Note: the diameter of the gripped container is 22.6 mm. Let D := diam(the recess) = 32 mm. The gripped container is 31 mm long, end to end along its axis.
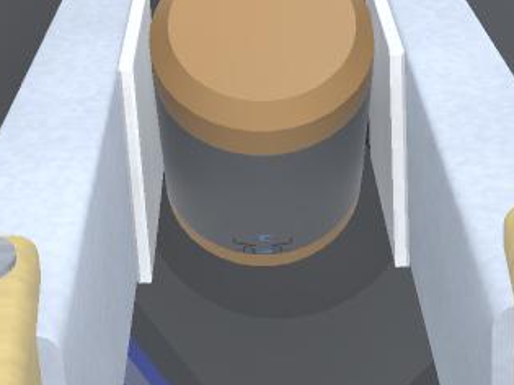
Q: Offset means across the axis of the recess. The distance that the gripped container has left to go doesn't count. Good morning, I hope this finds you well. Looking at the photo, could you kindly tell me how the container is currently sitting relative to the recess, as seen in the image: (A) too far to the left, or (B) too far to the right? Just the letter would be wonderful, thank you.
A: A
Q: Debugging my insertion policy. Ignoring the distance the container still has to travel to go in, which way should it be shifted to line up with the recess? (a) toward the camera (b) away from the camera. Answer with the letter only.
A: b
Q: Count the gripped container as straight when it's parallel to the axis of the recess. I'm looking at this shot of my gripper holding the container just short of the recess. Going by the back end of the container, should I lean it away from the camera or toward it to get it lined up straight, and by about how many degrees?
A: Toward the camera, 3°
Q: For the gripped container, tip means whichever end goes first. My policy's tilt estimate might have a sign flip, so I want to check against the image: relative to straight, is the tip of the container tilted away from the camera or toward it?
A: The tip is tilted toward the camera.
